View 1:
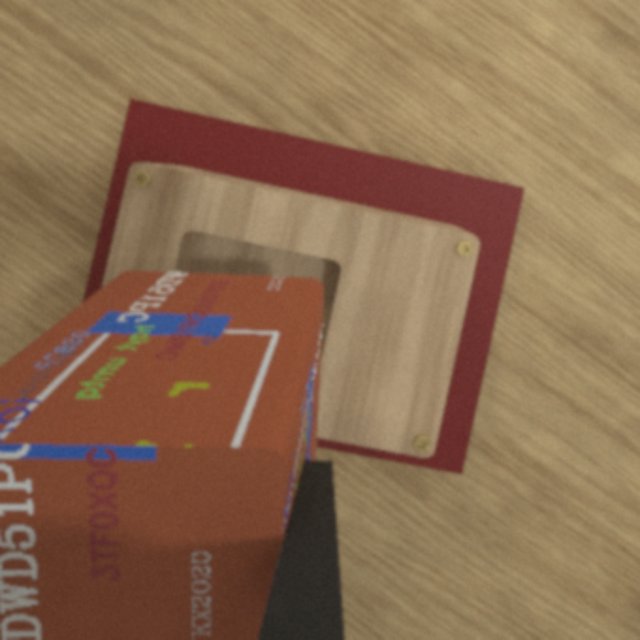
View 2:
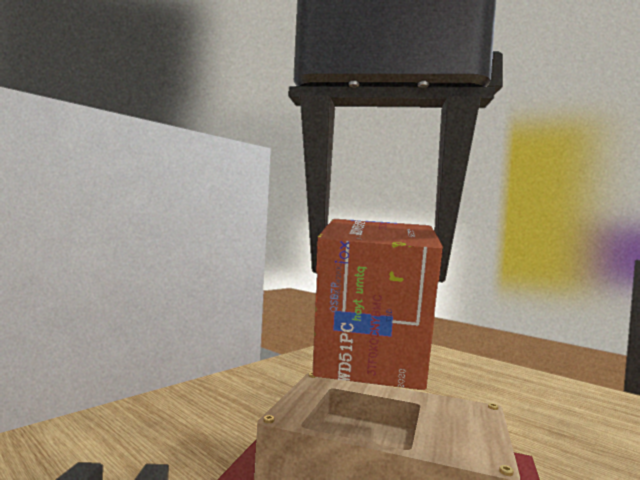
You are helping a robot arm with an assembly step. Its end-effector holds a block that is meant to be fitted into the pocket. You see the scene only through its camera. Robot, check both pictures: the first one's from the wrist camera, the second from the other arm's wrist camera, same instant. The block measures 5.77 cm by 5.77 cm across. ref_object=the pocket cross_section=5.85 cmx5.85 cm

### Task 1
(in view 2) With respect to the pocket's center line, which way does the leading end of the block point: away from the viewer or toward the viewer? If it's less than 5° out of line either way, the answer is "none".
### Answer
Away

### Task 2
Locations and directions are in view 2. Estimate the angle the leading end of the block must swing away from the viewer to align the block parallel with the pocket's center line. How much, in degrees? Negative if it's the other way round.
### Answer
-11

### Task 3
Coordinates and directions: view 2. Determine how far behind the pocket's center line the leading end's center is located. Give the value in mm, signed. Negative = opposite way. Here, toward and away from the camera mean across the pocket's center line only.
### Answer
-3

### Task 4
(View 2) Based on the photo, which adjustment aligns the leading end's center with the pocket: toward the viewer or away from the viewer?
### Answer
Away

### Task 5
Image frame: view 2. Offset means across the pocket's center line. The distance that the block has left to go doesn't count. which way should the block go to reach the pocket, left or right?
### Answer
left

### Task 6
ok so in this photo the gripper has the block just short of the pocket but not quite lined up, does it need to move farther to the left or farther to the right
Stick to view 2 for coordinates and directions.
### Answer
farther to the left

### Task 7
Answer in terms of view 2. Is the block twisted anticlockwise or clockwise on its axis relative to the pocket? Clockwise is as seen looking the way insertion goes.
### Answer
Anticlockwise

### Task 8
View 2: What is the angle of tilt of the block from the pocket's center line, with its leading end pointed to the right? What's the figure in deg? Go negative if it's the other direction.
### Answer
-1
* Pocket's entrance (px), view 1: (246, 324)
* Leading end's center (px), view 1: (221, 367)
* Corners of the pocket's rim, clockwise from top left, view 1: (183, 228), (343, 262), (308, 419), (146, 388)
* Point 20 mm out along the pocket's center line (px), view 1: (231, 341)
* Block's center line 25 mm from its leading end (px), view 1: (193, 421)
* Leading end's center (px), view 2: (370, 355)
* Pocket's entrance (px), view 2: (364, 414)
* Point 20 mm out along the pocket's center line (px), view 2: (366, 380)
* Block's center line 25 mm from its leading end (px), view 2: (373, 314)
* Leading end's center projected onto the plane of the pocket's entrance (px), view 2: (366, 417)
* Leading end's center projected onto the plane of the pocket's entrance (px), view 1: (249, 332)

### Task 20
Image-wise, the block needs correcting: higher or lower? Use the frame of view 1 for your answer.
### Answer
Higher

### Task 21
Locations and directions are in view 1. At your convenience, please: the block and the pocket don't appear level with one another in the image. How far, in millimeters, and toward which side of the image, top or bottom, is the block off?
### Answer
Toward the bottom, 3 mm

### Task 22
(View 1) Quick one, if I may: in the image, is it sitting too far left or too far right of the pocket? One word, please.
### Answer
right

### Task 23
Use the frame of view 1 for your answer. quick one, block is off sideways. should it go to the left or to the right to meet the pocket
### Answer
to the left
